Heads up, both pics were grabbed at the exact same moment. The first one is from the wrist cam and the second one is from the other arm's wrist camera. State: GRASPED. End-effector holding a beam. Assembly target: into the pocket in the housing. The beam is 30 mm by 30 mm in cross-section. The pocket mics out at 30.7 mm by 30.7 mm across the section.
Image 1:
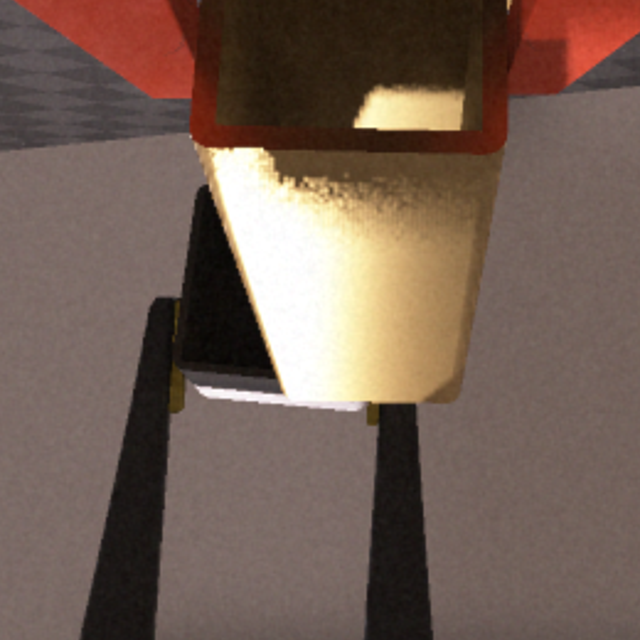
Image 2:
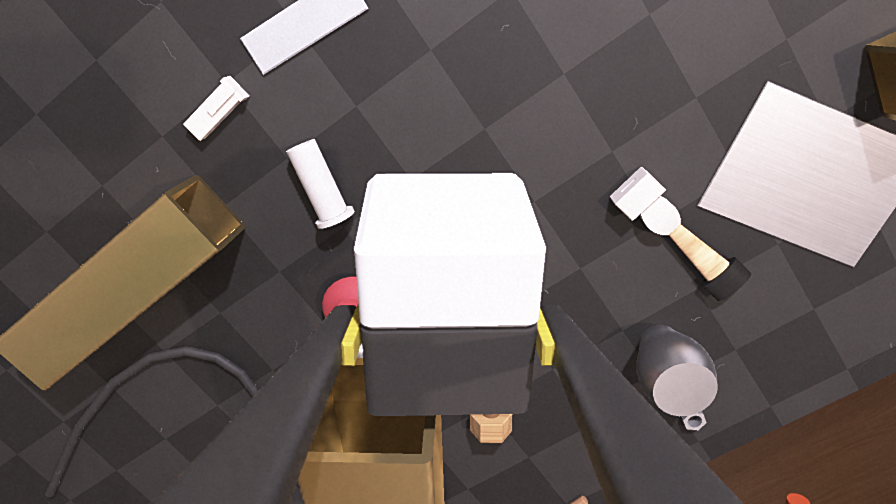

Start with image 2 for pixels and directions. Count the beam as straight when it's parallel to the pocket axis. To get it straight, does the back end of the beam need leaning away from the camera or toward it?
Toward the camera
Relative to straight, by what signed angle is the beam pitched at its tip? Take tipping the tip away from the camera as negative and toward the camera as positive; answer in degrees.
+5°
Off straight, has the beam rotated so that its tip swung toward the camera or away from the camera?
Toward the camera
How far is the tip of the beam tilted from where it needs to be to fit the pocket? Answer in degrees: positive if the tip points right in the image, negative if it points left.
-2°
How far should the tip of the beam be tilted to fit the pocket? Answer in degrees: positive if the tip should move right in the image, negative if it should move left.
+2°
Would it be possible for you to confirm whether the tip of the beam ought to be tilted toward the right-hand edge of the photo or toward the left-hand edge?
It ought to be tilted toward the right-hand edge.
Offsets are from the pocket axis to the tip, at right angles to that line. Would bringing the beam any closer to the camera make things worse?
Yes
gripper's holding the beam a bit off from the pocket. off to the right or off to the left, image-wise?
to the left
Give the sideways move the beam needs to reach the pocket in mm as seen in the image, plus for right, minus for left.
+17.6 mm
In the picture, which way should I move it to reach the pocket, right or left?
right
